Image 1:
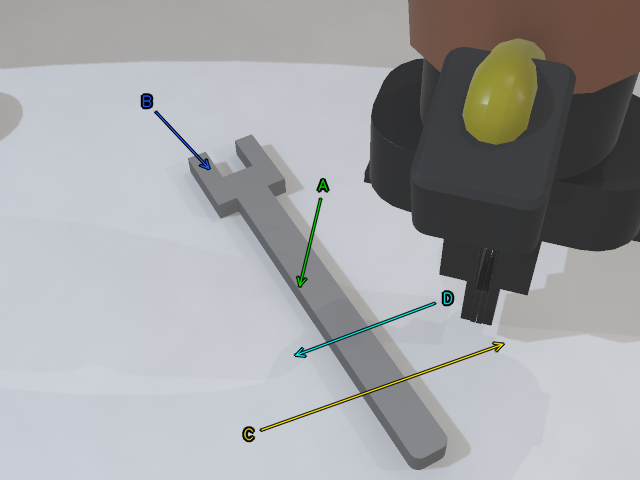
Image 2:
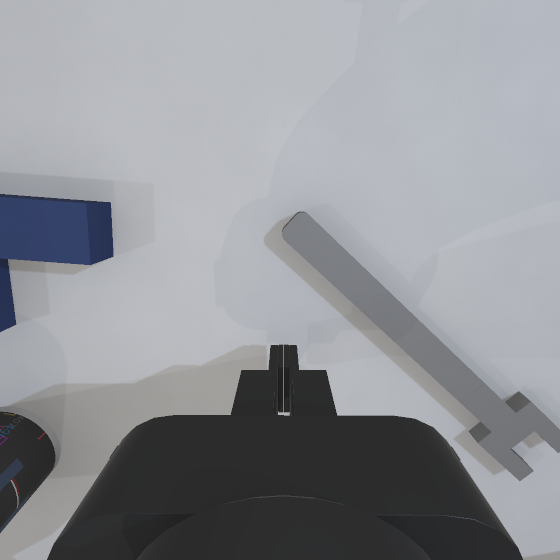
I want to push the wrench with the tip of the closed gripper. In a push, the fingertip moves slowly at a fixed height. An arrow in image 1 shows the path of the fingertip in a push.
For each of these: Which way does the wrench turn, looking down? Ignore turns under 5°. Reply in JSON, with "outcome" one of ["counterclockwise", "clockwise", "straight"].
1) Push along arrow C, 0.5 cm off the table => {"outcome": "counterclockwise"}
